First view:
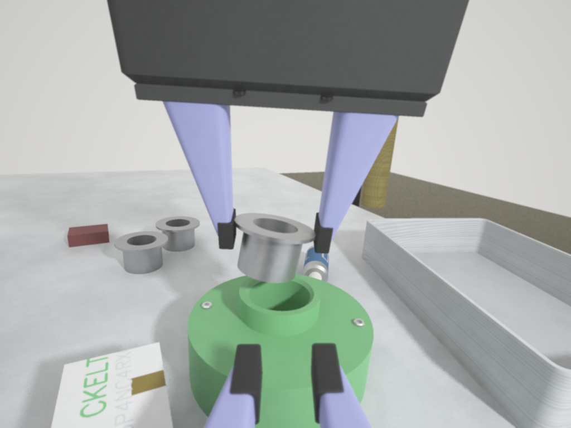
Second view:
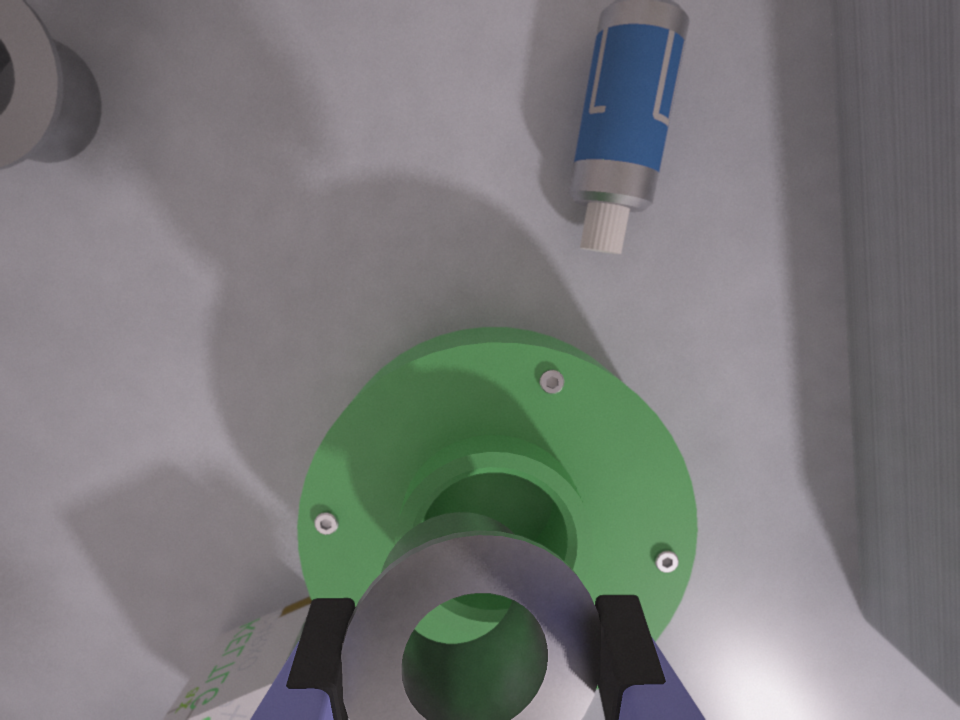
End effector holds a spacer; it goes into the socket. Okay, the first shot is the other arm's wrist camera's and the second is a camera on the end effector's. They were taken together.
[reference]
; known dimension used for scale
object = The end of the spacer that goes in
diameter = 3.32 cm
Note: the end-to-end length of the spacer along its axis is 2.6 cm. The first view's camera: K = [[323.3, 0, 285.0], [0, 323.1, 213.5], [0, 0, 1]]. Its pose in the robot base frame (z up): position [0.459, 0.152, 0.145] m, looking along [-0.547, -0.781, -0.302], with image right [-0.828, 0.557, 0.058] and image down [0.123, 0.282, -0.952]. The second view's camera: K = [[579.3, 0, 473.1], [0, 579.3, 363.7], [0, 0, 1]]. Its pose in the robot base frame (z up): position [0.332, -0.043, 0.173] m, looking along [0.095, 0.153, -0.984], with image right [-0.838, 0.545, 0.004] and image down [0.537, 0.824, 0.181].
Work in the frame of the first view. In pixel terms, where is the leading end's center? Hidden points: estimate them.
(266, 268)
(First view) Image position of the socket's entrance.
(280, 290)
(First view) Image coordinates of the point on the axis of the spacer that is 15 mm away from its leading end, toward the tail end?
(271, 244)
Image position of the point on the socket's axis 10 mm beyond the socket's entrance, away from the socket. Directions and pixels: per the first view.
(280, 275)
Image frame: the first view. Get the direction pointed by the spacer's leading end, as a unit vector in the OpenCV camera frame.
[-0.20, 0.95, 0.23]
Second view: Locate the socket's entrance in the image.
(493, 546)
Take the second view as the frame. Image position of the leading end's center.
(457, 587)
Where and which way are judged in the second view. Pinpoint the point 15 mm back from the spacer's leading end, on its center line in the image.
(467, 627)
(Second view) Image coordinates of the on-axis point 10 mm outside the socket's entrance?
(495, 569)
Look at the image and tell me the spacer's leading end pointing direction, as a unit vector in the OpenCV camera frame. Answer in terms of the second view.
[-0.15, -0.11, 0.98]
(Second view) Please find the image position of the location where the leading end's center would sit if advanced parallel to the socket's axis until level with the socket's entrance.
(458, 553)
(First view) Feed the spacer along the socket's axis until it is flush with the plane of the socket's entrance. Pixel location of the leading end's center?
(265, 291)
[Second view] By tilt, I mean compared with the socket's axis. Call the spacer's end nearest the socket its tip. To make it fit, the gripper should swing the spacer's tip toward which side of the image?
Right
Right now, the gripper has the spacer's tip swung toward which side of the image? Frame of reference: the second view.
Left
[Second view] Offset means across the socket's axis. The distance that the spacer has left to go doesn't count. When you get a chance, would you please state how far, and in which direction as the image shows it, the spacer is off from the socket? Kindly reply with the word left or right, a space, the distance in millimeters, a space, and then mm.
left 8 mm
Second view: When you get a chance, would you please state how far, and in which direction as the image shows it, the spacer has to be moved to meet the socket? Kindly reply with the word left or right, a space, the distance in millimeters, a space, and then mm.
right 8 mm
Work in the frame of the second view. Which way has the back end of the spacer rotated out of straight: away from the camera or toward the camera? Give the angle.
Toward the camera, 4°
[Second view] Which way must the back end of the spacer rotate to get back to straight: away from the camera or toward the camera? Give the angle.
Away from the camera, 4°
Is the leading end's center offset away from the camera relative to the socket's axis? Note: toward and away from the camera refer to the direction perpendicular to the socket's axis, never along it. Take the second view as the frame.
Yes
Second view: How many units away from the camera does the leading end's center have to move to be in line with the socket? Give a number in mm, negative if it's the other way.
-1
